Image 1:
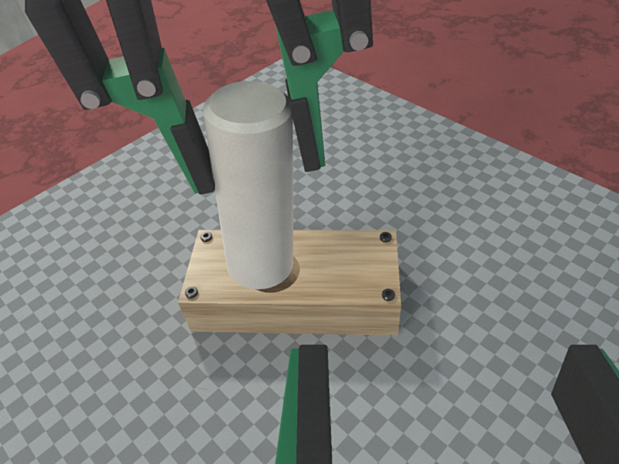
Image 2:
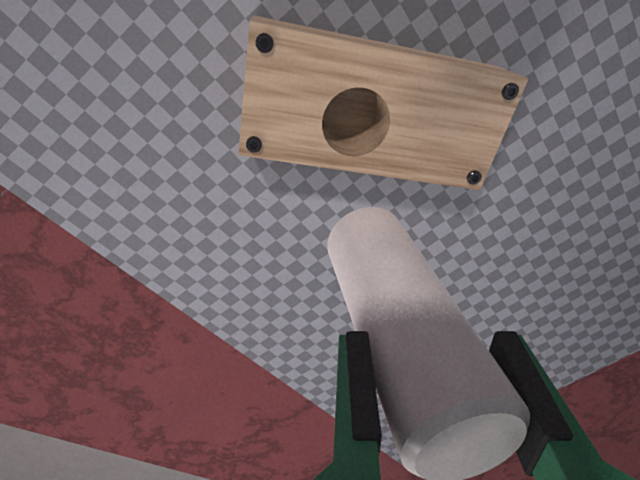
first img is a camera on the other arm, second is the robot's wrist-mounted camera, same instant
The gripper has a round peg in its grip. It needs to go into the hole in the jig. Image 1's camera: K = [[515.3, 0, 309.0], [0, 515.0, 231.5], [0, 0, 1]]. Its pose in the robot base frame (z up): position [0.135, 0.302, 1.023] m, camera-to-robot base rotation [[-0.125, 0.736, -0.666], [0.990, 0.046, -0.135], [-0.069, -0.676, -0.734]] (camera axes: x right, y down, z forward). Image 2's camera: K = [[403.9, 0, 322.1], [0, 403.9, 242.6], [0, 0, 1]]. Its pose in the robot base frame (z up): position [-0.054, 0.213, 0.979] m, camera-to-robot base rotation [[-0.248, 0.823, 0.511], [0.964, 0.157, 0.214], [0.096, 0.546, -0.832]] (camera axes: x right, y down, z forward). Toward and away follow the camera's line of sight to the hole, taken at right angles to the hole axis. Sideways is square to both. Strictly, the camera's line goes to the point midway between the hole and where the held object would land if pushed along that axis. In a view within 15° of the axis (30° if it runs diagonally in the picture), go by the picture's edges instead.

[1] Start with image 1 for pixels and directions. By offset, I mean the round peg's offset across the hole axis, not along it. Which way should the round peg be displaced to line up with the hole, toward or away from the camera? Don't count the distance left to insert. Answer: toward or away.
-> away
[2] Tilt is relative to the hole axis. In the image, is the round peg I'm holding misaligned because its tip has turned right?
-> No
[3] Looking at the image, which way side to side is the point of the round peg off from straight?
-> Left
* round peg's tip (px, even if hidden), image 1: (260, 265)
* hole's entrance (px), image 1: (272, 270)
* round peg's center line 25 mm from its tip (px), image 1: (256, 221)
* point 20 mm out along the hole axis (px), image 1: (267, 243)
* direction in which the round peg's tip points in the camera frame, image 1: [-0.02, 0.68, 0.73]
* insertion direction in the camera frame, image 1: [0.07, 0.68, 0.73]
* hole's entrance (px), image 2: (356, 123)
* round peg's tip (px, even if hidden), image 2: (363, 238)
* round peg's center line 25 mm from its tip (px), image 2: (387, 284)
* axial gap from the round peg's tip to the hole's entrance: 3.83 cm
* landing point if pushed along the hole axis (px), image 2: (347, 189)
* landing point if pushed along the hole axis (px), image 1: (272, 319)
